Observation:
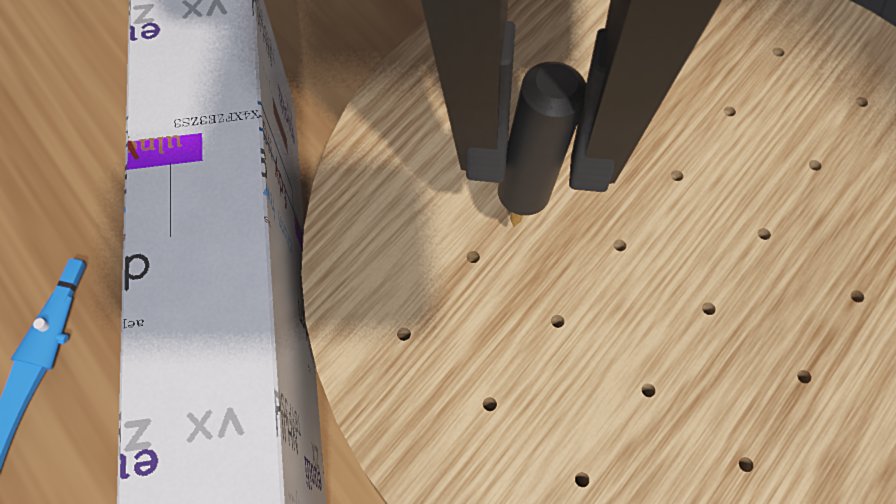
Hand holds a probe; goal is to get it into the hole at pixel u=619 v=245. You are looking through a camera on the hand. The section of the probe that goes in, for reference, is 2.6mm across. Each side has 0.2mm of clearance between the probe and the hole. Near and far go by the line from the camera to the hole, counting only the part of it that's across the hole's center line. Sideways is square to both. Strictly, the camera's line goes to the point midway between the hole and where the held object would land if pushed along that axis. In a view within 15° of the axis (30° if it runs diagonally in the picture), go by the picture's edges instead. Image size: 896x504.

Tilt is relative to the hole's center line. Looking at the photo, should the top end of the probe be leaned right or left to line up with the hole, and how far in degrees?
Left, 2°
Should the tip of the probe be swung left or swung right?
It should be swung right.
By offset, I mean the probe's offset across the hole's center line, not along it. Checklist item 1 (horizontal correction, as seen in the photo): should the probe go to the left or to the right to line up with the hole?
Right
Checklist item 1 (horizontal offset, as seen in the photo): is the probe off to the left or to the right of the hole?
Left
